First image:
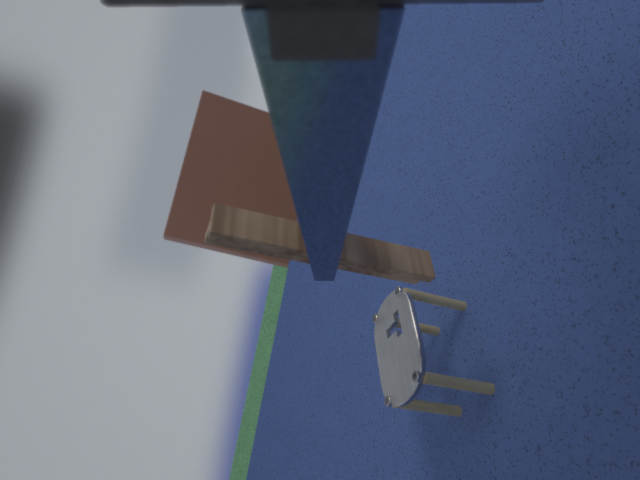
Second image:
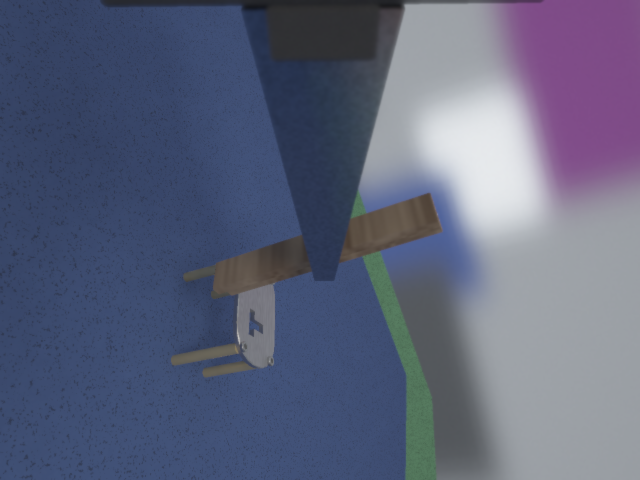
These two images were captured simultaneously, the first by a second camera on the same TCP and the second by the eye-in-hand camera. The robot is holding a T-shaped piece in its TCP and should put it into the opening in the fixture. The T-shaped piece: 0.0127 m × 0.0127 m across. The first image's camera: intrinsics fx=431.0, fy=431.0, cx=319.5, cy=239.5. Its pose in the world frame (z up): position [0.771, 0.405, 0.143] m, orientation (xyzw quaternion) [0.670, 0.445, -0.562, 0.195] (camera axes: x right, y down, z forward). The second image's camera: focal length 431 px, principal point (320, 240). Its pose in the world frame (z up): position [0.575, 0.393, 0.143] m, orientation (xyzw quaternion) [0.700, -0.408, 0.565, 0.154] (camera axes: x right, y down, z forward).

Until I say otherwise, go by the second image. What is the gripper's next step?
Tilt the T-shaped piece's rear end 3 deg toward the bottom of the picture, pivoting on its tip. Turn it 6 deg anticlockwise, as seen from its rear end. Move the T-shaped piece 21.2 mm toward the bottom of the picture and 36.9 mm away from the viewer. Then guide it straight in.
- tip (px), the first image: (424, 272)
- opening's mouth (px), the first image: (393, 327)
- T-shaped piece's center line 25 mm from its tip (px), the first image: (371, 261)
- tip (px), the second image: (222, 283)
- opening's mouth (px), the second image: (256, 325)
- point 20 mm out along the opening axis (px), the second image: (293, 317)
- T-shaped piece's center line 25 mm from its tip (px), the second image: (277, 266)
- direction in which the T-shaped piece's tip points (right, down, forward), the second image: [-0.91, 0.29, 0.28]
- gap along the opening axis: 9.2 mm
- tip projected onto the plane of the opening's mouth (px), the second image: (204, 288)
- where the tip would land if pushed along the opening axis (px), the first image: (443, 277)
